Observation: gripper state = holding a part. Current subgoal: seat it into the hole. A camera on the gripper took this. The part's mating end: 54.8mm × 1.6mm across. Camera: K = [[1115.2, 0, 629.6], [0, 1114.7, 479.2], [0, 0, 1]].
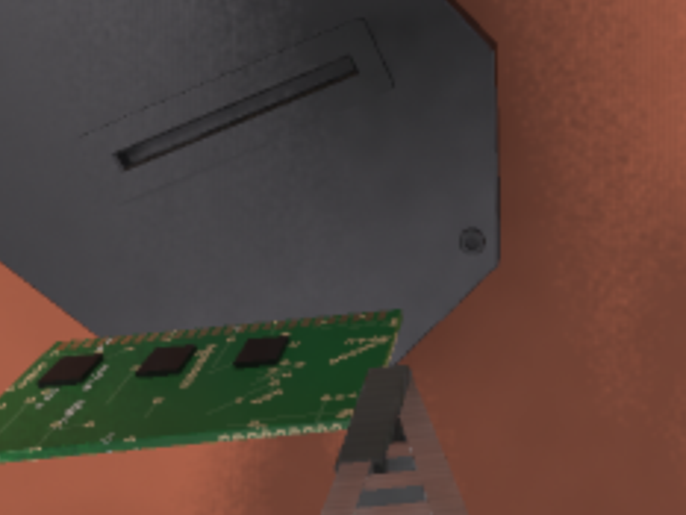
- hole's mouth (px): [233, 114]
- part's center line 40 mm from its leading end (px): [153, 443]
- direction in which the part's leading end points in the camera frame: [-0.07, -0.48, 0.87]
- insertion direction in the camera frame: [-0.07, -0.48, 0.87]
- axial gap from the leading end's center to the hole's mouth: 82.4 mm
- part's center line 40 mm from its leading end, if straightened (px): [153, 443]
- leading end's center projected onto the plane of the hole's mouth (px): [321, 196]
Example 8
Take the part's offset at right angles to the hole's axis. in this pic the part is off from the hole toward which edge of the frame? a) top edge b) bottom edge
b
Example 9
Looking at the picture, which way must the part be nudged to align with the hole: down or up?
Up
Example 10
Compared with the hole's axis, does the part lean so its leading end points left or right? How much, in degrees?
0°
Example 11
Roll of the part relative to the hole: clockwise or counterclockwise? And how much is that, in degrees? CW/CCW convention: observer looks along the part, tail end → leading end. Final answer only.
clockwise, 16°
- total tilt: 0°
